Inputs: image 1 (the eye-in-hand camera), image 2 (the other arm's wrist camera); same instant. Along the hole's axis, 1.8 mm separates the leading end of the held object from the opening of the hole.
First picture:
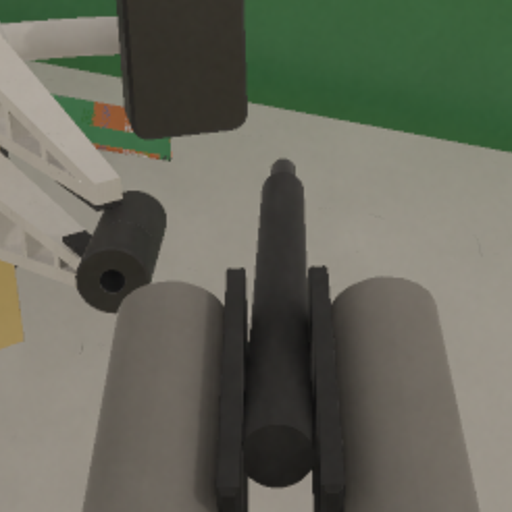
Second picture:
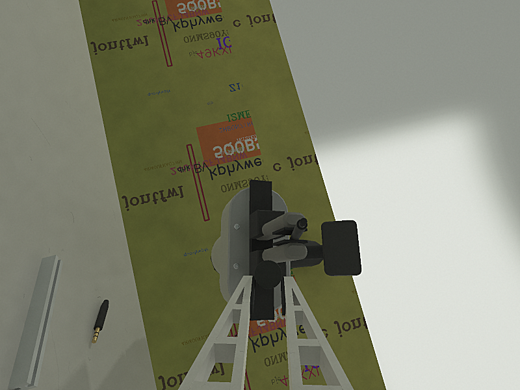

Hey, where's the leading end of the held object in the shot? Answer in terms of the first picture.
(283, 169)

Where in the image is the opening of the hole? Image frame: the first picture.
(112, 281)

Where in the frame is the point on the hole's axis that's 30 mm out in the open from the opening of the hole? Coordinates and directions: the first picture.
(71, 394)

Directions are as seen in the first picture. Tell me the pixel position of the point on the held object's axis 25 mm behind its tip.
(281, 240)

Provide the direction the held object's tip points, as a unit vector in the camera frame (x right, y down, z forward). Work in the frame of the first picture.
[0.00, -0.27, 0.96]

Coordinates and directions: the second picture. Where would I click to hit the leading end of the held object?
(303, 221)

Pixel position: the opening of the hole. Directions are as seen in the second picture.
(268, 275)

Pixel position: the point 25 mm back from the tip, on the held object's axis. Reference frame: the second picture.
(299, 229)

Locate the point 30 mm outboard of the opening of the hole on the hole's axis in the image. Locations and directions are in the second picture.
(268, 275)

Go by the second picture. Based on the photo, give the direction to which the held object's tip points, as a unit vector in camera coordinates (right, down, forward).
[-0.03, -0.29, -0.96]

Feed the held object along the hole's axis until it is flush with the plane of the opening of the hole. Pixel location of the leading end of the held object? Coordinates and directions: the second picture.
(304, 220)

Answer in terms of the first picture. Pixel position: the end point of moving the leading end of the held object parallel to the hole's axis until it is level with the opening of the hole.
(283, 165)

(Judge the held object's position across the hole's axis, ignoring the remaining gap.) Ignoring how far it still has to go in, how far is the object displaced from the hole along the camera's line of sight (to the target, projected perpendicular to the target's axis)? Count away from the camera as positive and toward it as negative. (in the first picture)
-24 mm

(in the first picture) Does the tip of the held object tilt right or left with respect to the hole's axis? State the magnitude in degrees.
1 degree right

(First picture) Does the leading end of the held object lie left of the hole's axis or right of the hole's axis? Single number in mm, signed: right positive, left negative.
22

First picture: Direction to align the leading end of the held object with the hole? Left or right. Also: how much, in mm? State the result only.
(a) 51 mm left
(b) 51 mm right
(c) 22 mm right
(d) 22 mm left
d

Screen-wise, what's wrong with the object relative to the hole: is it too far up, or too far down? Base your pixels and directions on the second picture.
It's too far up on the screen.
